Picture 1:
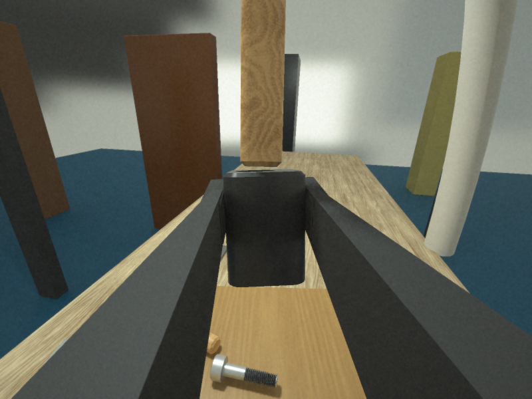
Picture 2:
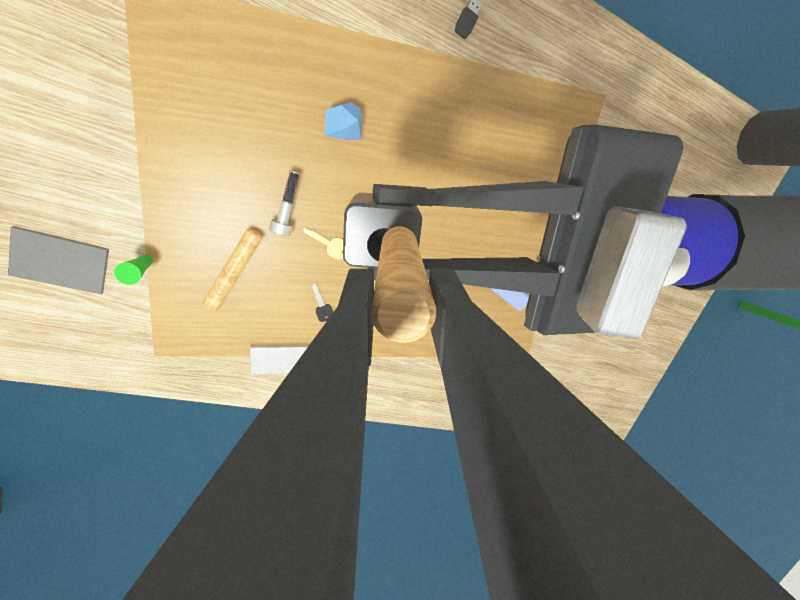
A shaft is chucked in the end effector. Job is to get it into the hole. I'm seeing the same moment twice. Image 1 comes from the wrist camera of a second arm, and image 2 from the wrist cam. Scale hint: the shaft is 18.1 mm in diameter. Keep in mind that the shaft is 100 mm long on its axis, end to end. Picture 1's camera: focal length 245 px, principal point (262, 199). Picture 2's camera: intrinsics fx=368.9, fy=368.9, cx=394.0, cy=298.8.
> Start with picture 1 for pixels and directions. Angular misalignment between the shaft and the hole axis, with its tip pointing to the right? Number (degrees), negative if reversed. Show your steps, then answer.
Tip at (261, 166)
50 mm back along its center line: (262, 44)
If it were straight, that would be at (258, 42)
The difference has a component of 4.8 px to the right
At about 2.45 px/mm, that's 4.8 / 2.45 = 2.0 mm
Its back end leans asin(2.0 / 50) = 2° that way, so its tip points to the left
Answer: -2

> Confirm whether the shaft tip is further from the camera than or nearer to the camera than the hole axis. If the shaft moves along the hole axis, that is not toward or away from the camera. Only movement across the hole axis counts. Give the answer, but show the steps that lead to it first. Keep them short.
Picture 1: tip at (261, 166), hole at (255, 170)
Picture 2: tip at (399, 243), hole at (384, 245)
Let g be the gap along the axis, d the offset away from picture 1's camera, and s the offset to the right in picture 1
s ≈ 2.8 mm
In picture 1 it looks 1.8 mm out along the axis: 1.0 g + 0.04 d = 1.8
In picture 2 it looks 7.9 mm across the axis (right is positive): -1.0 d + 0.09 s = 7.9
Solving: g = 2.1 mm, d = -7.6 mm
Answer: Nearer

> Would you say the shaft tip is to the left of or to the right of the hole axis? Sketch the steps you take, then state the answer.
Tip at (261, 166), hole at (255, 170)
Gap along the axis ≈ 2.1 mm
Pushed straight in, it lands at (261, 171)
Its miss has a component of 6.1 px to the right
Scale that way ≈ 2.21 px/mm
Offset = 6.1 / 2.21 = 2.8 mm
Answer: Right
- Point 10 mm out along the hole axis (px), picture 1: (254, 149)
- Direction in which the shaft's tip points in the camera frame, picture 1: [-0.02, 0.99, 0.12]
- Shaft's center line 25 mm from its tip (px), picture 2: (399, 253)
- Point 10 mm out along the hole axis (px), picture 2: (384, 250)
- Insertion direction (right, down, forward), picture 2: [-0.02, -0.38, 0.92]
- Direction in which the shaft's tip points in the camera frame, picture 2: [0.00, -0.34, 0.94]
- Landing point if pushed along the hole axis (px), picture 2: (399, 242)

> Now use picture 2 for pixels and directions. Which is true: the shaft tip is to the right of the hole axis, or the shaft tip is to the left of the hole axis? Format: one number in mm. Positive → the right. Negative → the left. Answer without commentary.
7.9

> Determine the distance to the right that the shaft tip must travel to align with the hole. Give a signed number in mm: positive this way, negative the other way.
-7.9
